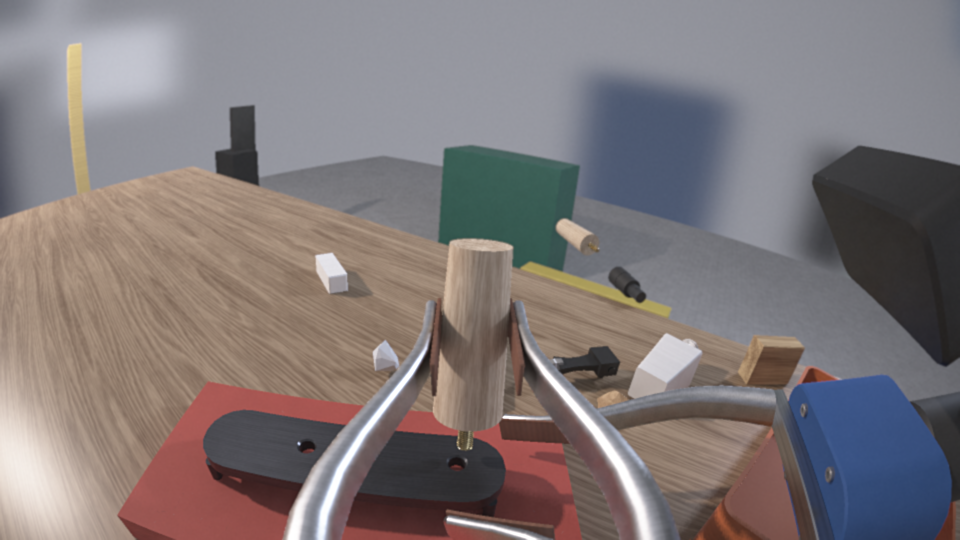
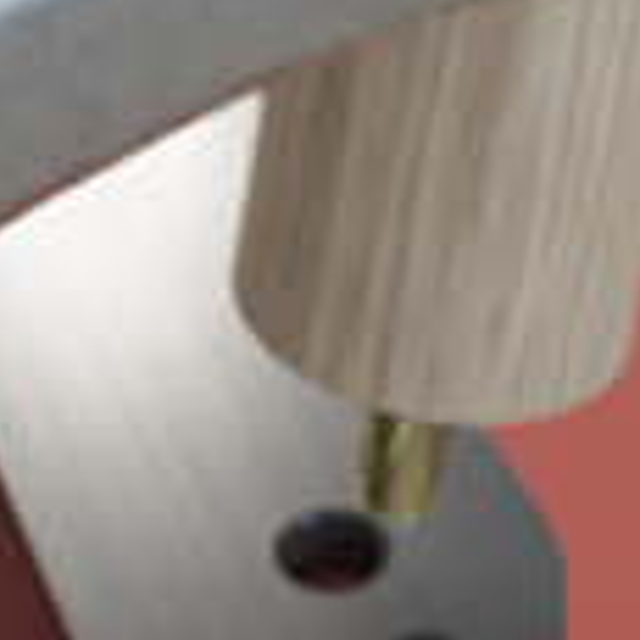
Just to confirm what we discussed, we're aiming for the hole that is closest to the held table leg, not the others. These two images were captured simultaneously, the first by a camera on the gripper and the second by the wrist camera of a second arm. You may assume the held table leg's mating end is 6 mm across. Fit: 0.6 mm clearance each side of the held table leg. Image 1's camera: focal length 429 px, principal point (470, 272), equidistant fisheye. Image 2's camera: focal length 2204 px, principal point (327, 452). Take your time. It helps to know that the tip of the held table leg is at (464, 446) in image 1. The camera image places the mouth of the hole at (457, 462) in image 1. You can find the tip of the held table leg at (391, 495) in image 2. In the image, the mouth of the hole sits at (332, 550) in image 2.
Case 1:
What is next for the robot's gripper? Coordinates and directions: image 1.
Tilt the held table leg's back end 10° closer to the camera, pivoting on its tip. Shift the held table leg 2.3 mm left and 3.6 mm closer to the camera. Then push it straight in.

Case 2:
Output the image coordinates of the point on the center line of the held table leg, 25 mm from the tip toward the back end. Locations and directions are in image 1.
(469, 392)

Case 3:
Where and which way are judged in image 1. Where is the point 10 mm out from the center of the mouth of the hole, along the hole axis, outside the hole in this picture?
(458, 446)

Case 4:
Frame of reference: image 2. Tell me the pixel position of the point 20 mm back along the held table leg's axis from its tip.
(440, 249)

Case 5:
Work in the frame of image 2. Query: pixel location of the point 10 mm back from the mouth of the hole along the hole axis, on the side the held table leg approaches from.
(328, 445)

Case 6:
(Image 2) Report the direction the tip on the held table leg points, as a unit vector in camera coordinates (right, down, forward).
[-0.13, 0.77, 0.62]

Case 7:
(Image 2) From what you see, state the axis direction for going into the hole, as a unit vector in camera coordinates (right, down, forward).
[0.03, 0.73, 0.68]

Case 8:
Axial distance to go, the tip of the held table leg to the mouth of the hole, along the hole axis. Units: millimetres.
6.2 mm

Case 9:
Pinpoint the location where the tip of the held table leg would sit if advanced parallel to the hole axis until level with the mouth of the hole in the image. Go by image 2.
(392, 559)

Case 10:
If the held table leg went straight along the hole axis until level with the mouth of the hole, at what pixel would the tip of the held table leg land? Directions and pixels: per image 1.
(463, 456)

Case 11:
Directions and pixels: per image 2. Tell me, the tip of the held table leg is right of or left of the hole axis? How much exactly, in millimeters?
4.2 mm right

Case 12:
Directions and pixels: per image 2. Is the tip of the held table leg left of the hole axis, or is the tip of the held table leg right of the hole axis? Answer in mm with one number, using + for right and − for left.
+4.2
